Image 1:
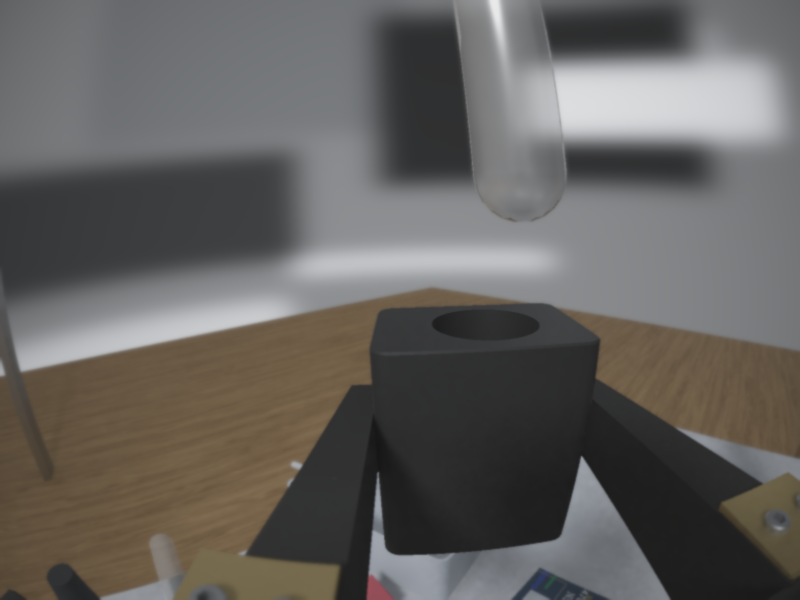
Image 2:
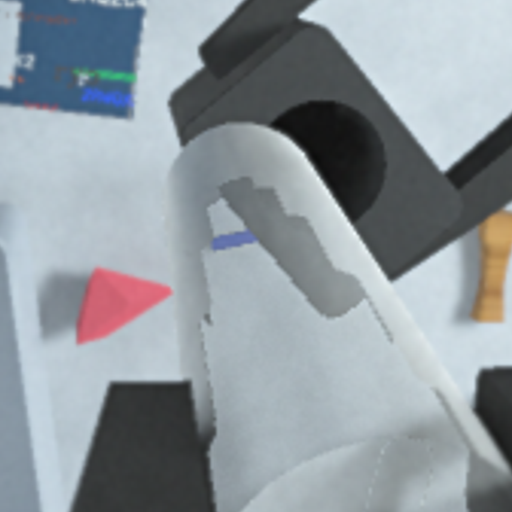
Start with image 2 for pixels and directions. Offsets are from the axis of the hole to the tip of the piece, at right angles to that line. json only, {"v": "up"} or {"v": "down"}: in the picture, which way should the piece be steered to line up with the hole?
{"v": "down"}

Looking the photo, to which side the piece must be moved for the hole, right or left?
Right

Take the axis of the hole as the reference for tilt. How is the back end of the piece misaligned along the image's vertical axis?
Tilted down
